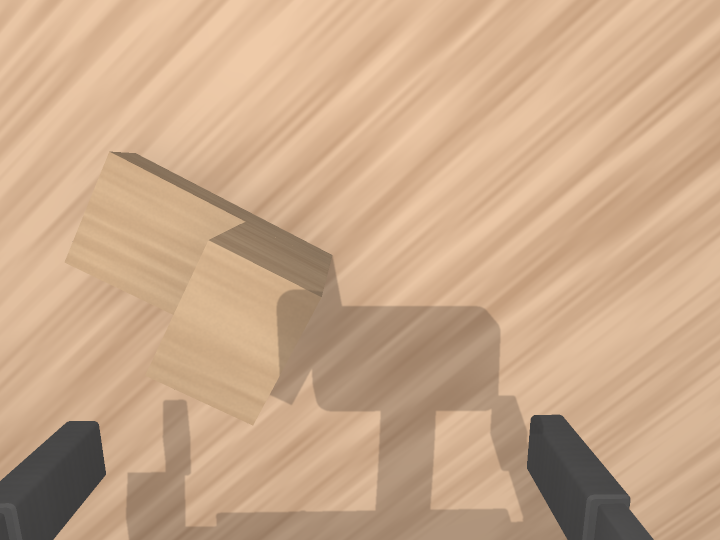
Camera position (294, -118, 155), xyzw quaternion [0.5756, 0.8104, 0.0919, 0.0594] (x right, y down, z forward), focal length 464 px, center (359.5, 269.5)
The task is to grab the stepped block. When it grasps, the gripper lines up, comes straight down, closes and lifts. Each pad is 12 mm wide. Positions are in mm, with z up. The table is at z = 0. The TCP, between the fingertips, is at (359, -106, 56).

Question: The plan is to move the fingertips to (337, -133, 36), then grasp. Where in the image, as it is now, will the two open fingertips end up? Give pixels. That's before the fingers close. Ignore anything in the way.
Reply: (61, 304) and (440, 299)

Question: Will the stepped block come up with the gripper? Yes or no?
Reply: Yes
